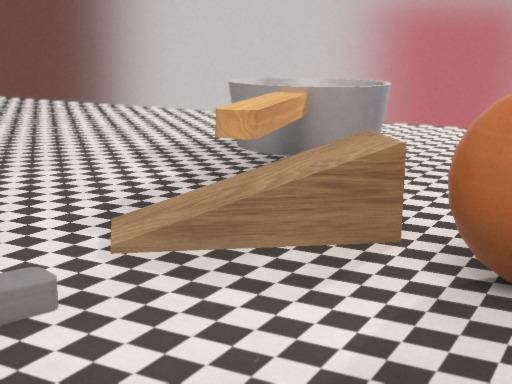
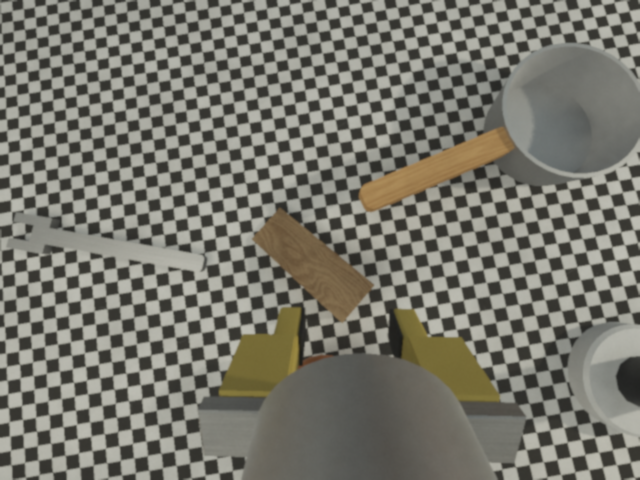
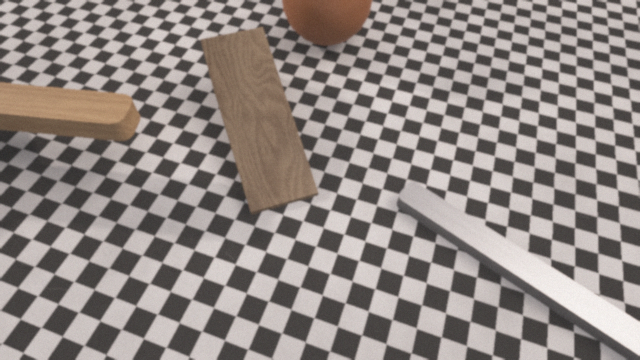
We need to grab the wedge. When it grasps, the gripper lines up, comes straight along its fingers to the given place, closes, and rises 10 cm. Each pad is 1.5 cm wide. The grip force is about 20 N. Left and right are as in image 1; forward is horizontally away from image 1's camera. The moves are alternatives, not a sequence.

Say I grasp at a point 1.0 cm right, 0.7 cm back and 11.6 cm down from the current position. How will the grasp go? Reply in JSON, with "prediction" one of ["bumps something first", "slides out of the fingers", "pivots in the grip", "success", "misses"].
{"prediction": "slides out of the fingers"}

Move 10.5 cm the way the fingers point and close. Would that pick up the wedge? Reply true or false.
false
